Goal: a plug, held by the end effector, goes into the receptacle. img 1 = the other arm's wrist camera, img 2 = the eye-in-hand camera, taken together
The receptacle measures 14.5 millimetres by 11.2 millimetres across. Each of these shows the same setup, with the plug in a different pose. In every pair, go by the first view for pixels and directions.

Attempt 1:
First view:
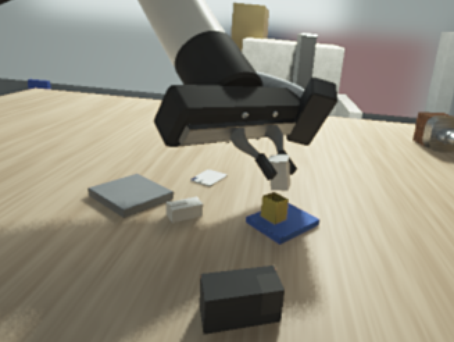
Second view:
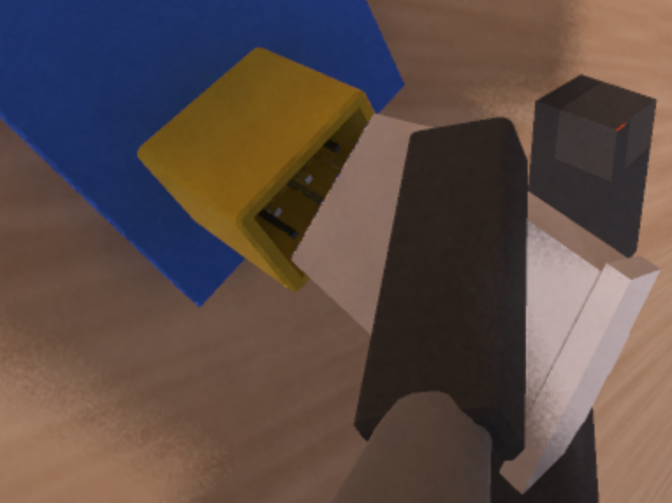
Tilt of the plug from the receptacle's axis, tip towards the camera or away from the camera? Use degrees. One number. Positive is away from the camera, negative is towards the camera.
4.2

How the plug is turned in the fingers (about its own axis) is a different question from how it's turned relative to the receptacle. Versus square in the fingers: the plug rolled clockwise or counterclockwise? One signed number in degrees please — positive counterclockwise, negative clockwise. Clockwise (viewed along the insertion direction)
30.5

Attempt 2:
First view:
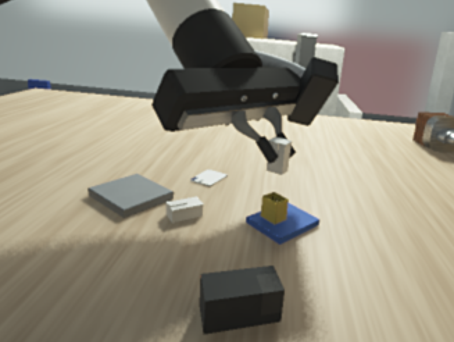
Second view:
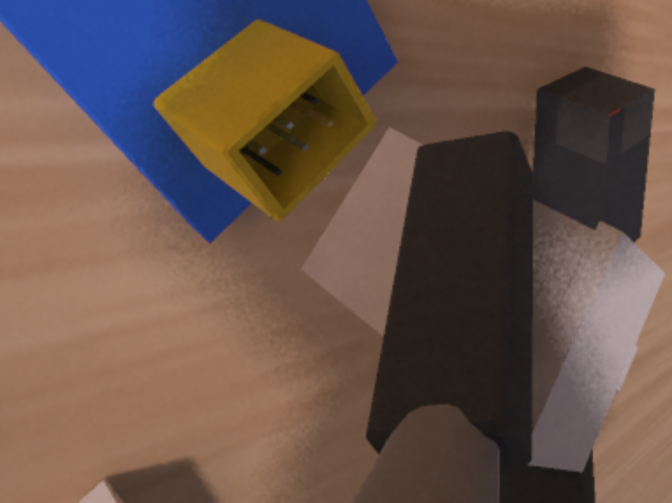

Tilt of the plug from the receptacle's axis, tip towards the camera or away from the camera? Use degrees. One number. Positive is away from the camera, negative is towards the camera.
0.0

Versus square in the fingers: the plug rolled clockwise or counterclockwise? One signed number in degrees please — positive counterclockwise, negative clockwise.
17.5

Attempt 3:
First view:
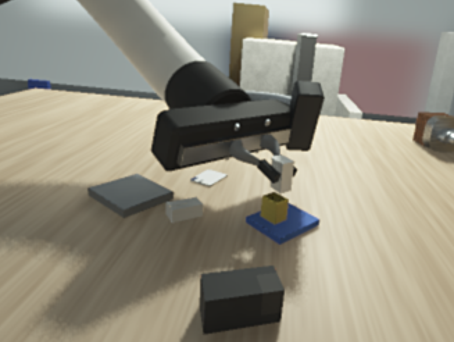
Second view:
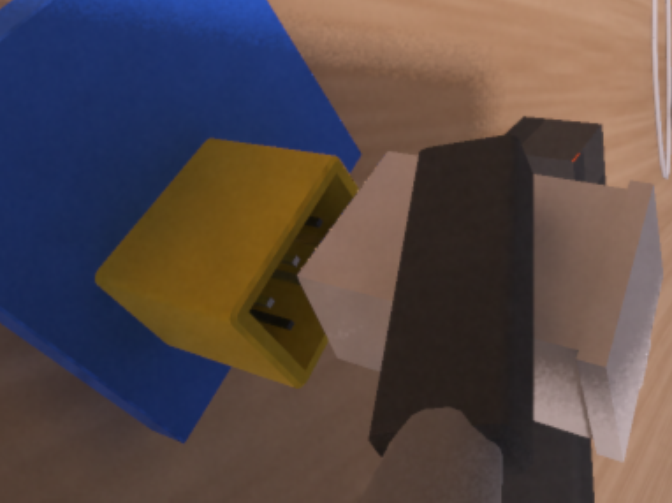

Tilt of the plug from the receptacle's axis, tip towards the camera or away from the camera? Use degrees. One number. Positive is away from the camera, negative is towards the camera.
1.8

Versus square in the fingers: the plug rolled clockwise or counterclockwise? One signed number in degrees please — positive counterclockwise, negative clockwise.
-8.7

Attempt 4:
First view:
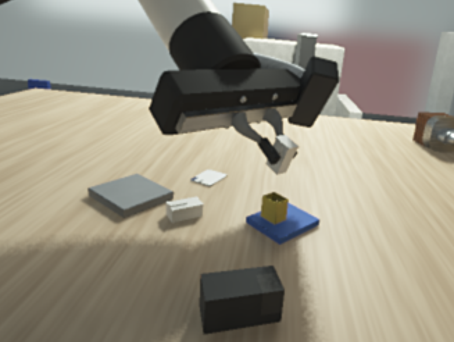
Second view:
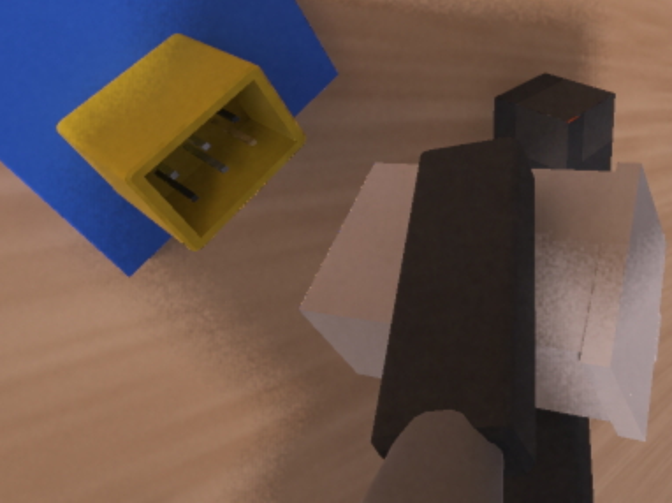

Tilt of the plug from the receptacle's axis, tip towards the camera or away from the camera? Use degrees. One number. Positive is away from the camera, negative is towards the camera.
10.9

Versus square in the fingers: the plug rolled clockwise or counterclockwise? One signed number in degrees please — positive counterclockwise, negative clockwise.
-0.4
